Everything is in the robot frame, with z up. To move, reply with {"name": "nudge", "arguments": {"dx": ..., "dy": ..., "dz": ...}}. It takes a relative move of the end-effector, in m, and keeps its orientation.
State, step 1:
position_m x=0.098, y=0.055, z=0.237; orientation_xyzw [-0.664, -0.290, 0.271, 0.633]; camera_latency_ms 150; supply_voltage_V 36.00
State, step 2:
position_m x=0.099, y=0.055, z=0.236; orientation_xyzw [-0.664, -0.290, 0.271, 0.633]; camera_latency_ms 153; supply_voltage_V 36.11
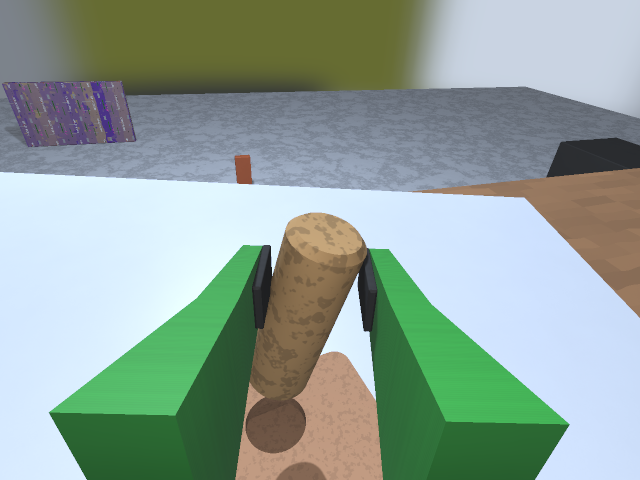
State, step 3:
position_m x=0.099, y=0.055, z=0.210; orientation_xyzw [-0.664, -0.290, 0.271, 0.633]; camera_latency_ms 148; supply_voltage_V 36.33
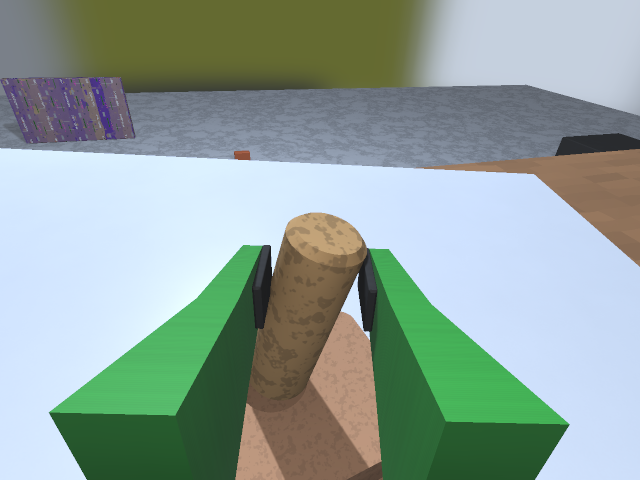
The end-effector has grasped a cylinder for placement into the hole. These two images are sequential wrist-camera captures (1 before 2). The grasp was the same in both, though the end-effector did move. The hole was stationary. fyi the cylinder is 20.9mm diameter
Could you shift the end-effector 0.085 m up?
{"name": "nudge", "arguments": {"dx": 0.000, "dy": 0.000, "dz": 0.085}}
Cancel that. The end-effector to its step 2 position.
{"name": "nudge", "arguments": {"dx": 0.000, "dy": 0.000, "dz": 0.026}}
